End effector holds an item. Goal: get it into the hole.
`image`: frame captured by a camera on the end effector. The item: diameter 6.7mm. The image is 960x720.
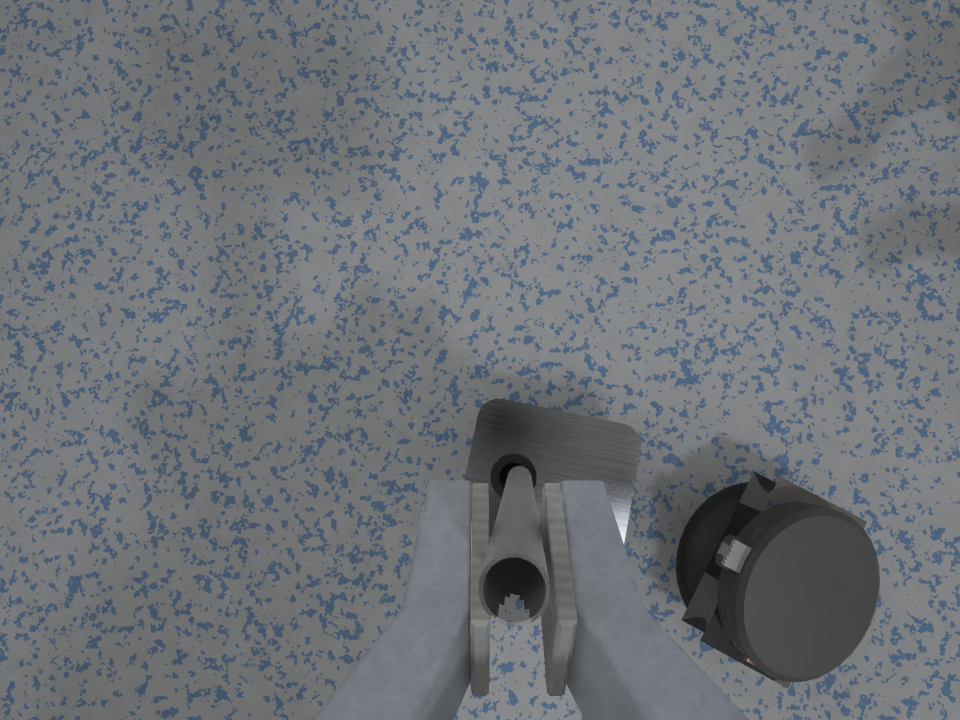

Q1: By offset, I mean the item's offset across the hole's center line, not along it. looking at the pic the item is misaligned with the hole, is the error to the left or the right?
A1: to the right

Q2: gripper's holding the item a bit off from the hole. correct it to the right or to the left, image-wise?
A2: to the left

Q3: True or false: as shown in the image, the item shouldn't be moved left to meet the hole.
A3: False

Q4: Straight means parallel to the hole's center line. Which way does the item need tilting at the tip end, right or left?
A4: Left

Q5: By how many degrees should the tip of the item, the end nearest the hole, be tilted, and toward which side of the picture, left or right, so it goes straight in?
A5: 2° to the left
